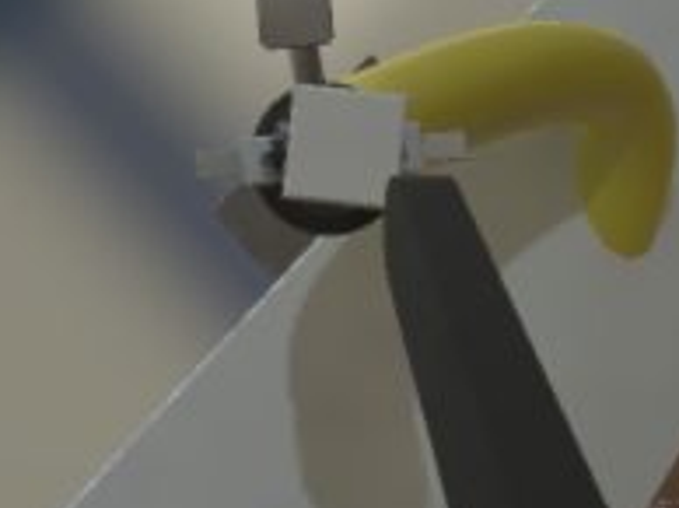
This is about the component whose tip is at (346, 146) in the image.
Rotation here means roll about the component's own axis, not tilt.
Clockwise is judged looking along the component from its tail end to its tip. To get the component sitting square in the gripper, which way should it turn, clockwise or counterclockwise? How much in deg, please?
11 degrees clockwise
